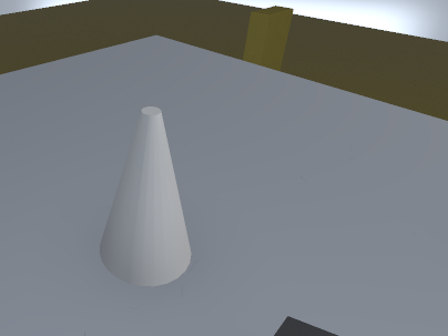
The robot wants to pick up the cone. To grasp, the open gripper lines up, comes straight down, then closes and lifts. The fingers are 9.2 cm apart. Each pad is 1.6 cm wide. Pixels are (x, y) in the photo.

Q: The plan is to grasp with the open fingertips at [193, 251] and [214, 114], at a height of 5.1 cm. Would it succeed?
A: No.
